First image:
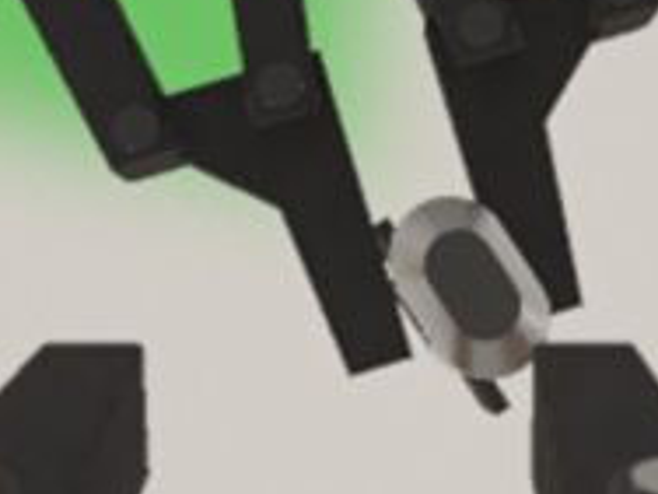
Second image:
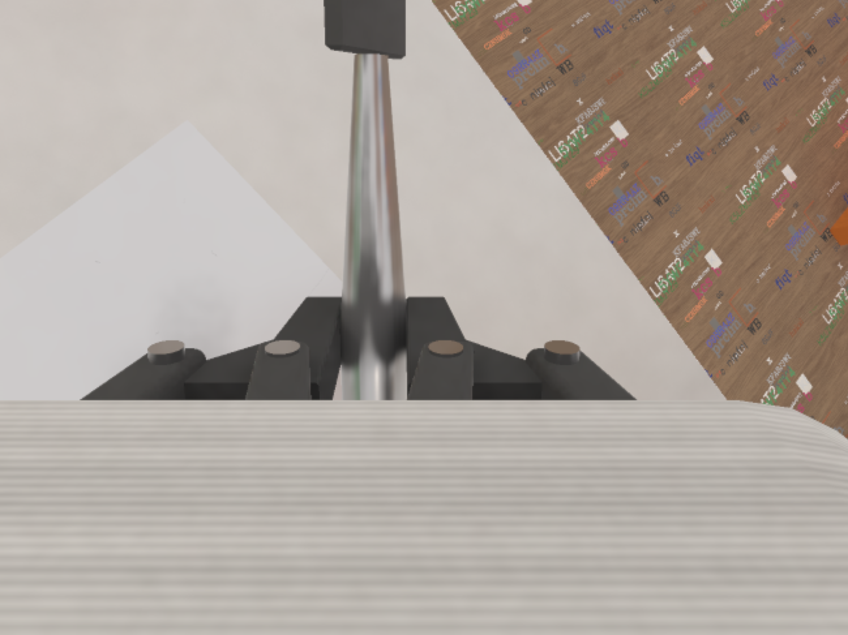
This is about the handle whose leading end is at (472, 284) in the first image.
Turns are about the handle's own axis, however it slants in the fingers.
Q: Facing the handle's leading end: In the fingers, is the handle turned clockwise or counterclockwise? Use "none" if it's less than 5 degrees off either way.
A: Counterclockwise
